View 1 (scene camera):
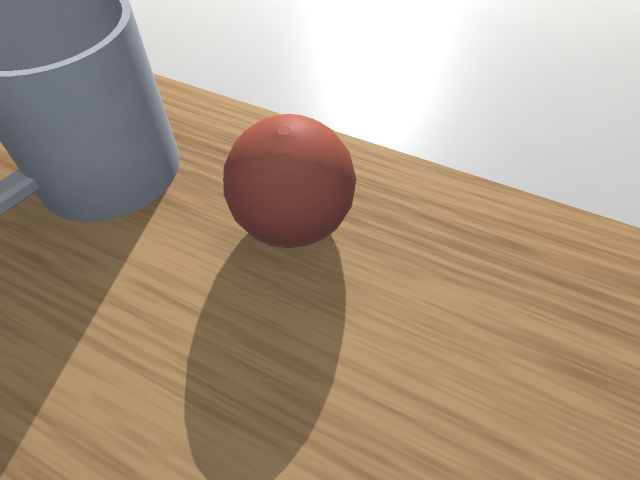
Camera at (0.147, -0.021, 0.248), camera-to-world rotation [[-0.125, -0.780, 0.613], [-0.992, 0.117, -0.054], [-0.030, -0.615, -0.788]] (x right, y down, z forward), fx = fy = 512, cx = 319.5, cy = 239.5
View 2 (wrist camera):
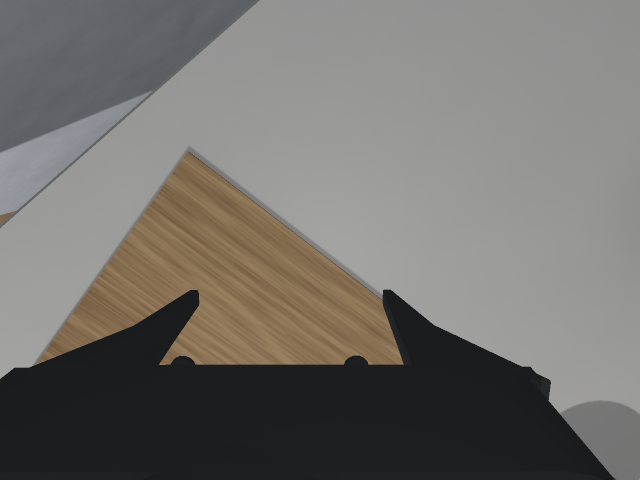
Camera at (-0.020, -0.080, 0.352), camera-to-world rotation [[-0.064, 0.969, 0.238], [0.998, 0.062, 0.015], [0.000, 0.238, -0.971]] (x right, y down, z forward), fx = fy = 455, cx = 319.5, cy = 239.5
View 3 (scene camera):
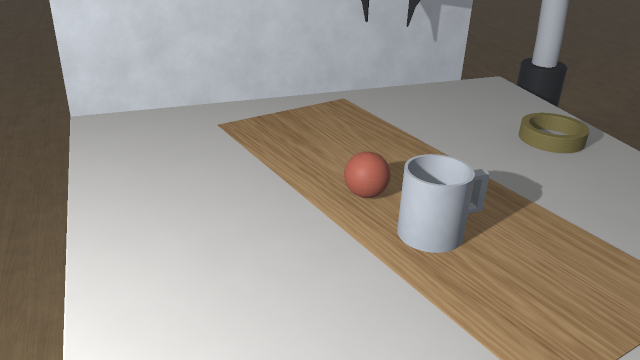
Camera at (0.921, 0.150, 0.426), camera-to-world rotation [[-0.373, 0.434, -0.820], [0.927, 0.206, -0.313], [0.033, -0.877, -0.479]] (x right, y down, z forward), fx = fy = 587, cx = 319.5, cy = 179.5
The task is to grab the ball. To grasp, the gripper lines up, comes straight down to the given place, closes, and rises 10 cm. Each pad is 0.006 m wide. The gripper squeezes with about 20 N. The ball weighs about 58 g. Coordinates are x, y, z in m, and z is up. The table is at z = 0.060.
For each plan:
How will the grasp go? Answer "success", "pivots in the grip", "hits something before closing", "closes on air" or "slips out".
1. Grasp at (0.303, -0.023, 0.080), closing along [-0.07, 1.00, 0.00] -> success
